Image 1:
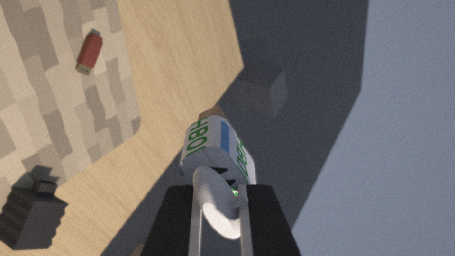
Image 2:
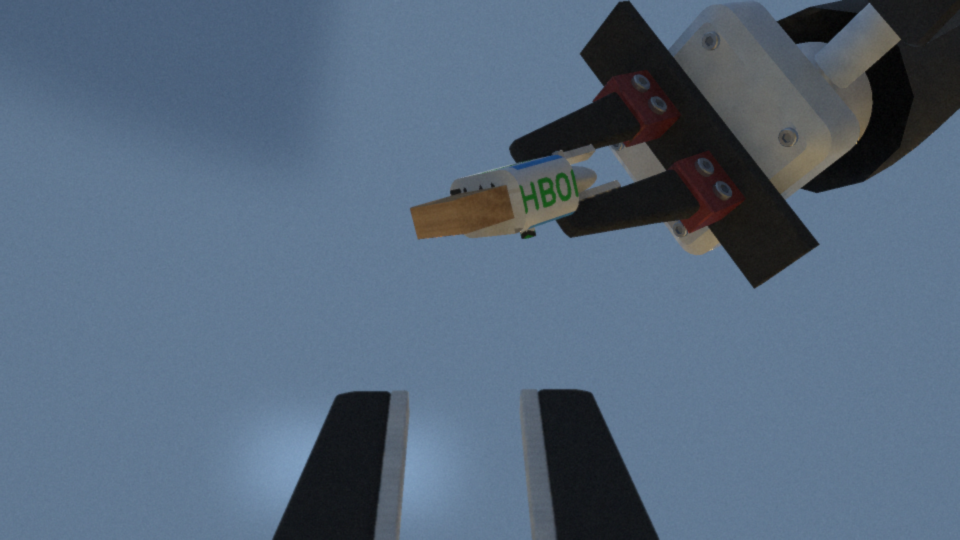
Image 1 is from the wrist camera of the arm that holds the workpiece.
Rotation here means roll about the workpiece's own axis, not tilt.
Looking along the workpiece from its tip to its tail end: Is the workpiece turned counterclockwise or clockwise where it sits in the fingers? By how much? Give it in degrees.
29° clockwise
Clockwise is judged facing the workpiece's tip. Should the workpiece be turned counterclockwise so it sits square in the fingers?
Yes
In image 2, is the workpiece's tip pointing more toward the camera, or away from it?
Toward
